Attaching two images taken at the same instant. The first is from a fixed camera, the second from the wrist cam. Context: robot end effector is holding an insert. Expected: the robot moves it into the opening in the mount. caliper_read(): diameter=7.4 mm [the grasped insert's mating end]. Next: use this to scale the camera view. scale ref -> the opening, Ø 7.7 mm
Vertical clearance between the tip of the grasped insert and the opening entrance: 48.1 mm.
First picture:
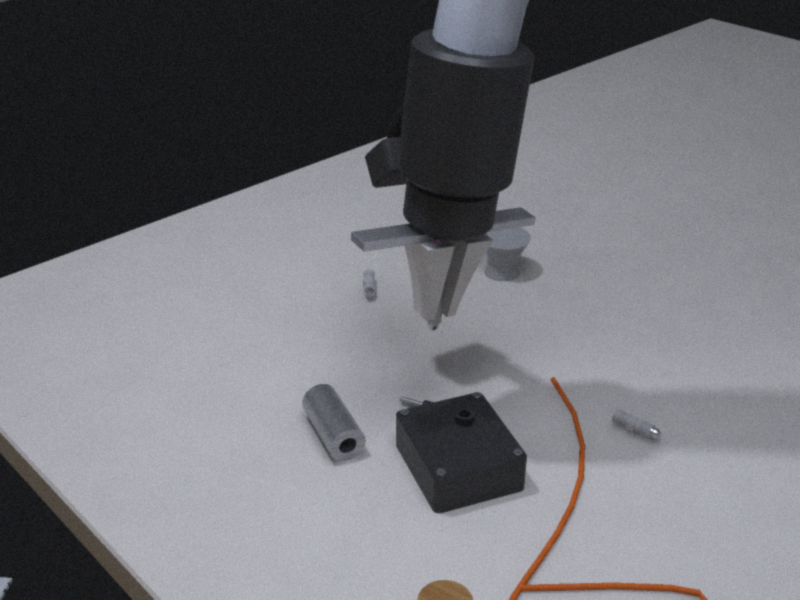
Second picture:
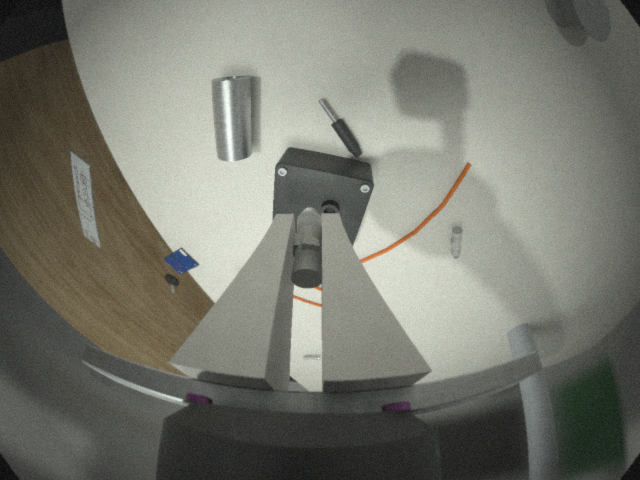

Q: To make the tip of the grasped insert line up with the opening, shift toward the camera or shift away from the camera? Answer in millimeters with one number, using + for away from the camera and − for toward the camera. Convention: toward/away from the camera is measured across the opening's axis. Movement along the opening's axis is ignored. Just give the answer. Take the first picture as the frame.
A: -26.3

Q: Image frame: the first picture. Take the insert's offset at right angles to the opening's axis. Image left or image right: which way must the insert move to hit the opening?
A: Image right

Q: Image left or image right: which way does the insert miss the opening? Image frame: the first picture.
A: Image left

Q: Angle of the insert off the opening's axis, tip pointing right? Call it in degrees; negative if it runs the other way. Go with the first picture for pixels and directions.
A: -6
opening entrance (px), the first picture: (464, 413)
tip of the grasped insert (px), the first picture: (432, 328)
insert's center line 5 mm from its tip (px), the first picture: (433, 321)
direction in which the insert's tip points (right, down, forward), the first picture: [-0.11, 0.87, 0.48]
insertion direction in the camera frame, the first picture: [0.00, 0.85, 0.53]
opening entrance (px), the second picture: (329, 212)
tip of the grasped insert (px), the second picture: (310, 212)
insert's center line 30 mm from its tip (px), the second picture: (307, 270)
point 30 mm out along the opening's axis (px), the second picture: (324, 244)
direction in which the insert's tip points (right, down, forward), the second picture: [0.00, -0.68, 0.73]
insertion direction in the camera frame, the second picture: [0.12, -0.67, 0.73]
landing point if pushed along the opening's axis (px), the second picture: (323, 163)
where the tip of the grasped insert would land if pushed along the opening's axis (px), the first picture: (431, 387)

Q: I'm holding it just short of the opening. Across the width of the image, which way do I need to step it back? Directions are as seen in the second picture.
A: To the right.

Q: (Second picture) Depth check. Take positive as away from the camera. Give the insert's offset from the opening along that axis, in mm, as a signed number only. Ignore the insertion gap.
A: -33.2

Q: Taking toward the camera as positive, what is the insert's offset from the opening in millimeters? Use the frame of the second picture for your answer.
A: 33.2 mm
